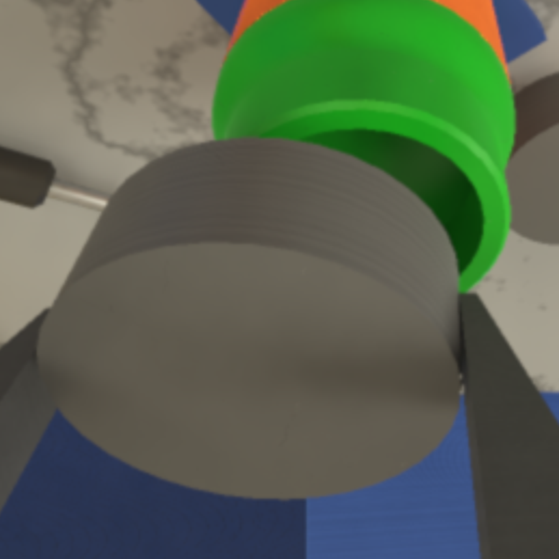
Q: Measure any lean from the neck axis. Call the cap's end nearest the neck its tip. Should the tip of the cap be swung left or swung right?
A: It should be swung left.
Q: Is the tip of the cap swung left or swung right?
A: It's swung right.
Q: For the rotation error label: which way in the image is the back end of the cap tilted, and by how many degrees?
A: Left, 3°
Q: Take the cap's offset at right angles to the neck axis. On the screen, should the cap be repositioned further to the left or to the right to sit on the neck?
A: It should be repositioned further to the right.
